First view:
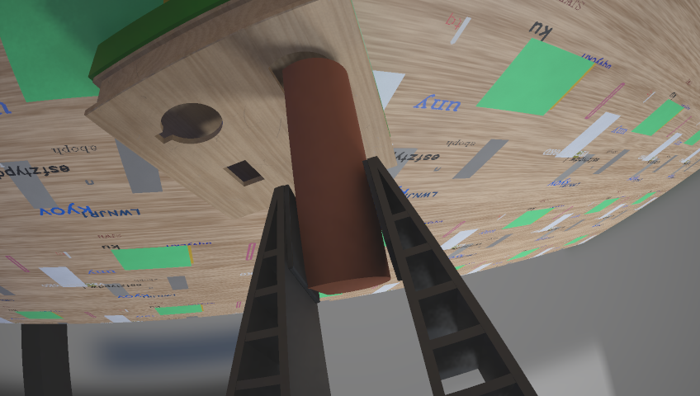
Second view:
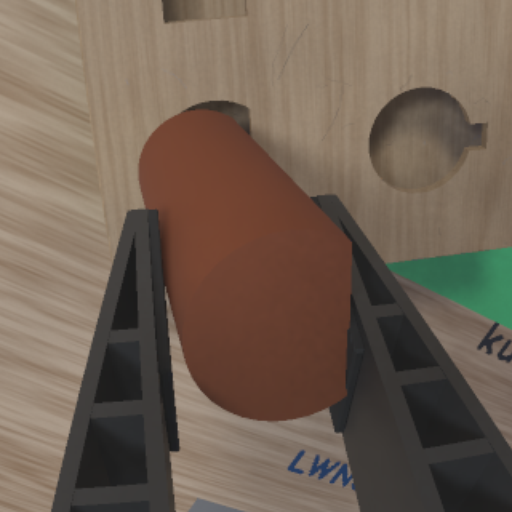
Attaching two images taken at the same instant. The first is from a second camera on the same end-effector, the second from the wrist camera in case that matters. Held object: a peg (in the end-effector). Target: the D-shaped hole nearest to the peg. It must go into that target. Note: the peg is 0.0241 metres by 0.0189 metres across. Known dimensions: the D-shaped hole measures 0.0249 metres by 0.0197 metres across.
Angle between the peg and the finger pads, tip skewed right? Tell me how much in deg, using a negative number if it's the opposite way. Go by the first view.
4
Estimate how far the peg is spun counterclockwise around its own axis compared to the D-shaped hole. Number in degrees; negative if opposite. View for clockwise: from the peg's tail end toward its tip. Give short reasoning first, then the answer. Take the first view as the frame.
Across its tip, its midline runs from (284, 90) to (339, 75)
Matched to the D-shaped hole, that would run from (285, 91) to (339, 75)
So it's rolled about 2° clockwise
Answer: -2
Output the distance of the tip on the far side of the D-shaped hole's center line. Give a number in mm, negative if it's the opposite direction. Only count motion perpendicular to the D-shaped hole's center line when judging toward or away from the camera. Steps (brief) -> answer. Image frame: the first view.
The first view: tip at (312, 83), D-shaped hole at (299, 79)
The second view: tip at (199, 170), D-shaped hole at (217, 161)
Let g be the gap along the axis, d the offset away from the first view's camera, and s the offset to the right in the first view
s ≈ 3.7 mm
In the first view it looks 2.0 mm out along the axis: 0.71 g + 0.7 d - 0.01 s = 2.0
In the second view it looks 0.8 mm out along the axis: 0.33 g - 0.88 d - 0.35 s = 0.8
Solving: g = 3.8 mm, d = -1.0 mm
Answer: -1.0
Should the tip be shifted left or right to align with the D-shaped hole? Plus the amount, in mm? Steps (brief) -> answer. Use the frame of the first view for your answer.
Tip at (312, 83), D-shaped hole at (299, 79)
Gap along the axis ≈ 3.8 mm
Pushed straight in, it lands at (310, 75)
Its miss has a component of 11.0 px right
Scale that way ≈ 3.0 px/mm
Offset = 11.0 / 3.0 = 3.7 mm
Answer: left, 3.7 mm
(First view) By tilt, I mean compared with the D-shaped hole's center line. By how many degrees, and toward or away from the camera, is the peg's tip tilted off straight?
4 degrees, toward the camera.
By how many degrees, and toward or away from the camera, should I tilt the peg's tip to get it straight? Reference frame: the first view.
4 degrees, away from the camera.
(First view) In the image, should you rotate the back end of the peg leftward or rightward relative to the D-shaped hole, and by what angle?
Rightward, 4°
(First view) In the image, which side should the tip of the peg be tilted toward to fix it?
Left
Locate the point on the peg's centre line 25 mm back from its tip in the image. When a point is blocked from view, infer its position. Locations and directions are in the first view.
(322, 148)
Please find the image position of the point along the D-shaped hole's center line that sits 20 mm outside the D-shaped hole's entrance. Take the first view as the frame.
(310, 125)
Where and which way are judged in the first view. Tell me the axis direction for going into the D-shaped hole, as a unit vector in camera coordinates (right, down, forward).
[-0.23, -0.87, 0.44]
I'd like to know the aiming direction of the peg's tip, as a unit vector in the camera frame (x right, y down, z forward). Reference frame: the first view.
[-0.16, -0.91, 0.38]
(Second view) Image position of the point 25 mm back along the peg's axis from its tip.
(223, 212)
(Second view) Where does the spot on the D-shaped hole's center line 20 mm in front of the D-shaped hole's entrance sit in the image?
(228, 197)
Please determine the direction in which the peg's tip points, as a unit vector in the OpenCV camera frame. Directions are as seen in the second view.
[-0.22, -0.37, 0.90]
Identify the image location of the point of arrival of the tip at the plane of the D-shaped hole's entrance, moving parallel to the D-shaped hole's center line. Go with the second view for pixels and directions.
(198, 164)
